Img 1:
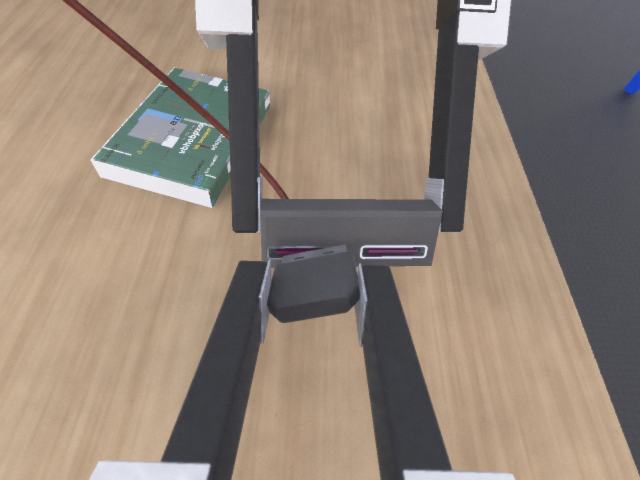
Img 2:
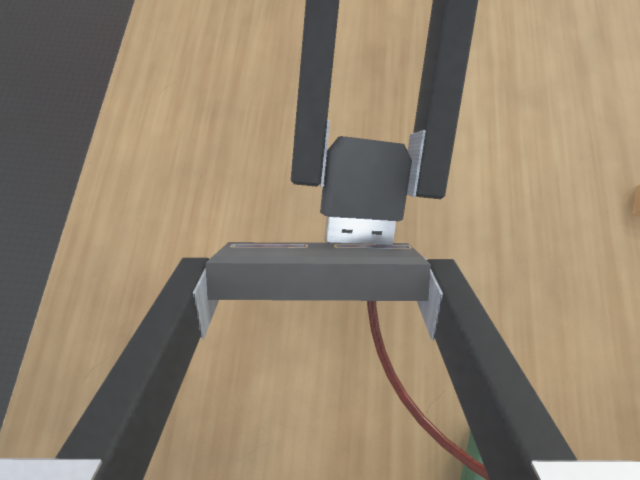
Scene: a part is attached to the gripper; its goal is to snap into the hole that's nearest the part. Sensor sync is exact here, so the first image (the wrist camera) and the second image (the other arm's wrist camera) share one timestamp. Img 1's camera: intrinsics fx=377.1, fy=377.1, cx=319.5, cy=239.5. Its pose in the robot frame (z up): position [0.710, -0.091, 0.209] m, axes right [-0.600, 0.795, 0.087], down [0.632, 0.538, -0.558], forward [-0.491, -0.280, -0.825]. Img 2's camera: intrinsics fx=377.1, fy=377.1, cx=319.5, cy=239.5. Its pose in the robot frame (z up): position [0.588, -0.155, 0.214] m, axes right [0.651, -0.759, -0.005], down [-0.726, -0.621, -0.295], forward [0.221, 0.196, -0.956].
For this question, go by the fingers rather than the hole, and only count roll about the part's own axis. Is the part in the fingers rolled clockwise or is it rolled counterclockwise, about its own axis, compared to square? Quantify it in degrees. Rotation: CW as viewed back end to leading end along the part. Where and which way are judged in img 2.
14 deg counterclockwise

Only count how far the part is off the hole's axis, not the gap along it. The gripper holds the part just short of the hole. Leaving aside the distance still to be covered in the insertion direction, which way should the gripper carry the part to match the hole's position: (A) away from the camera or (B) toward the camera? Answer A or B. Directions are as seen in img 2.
A

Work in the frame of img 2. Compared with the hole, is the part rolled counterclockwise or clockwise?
counterclockwise

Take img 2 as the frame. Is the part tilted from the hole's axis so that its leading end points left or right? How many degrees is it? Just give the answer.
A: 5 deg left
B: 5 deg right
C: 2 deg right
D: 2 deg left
A

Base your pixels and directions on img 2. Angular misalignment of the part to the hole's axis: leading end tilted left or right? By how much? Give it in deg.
5 deg left
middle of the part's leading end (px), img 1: (315, 254)
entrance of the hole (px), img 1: (302, 252)
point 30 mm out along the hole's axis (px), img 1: (305, 290)
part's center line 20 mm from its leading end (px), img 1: (314, 278)
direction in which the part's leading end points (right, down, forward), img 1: [0.01, -0.45, 0.89]
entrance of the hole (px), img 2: (372, 246)
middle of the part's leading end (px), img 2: (358, 242)
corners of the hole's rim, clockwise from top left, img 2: (336, 245), (407, 245), (410, 248), (336, 247)
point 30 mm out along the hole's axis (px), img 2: (375, 172)
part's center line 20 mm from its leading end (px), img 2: (364, 194)
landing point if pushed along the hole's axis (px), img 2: (358, 246)
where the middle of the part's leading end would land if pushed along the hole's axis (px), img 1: (314, 252)

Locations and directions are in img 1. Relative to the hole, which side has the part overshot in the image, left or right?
Right

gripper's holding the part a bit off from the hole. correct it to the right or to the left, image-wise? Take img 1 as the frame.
to the left

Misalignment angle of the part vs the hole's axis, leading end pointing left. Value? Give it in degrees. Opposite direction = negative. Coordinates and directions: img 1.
-5

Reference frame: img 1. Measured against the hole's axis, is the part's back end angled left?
yes
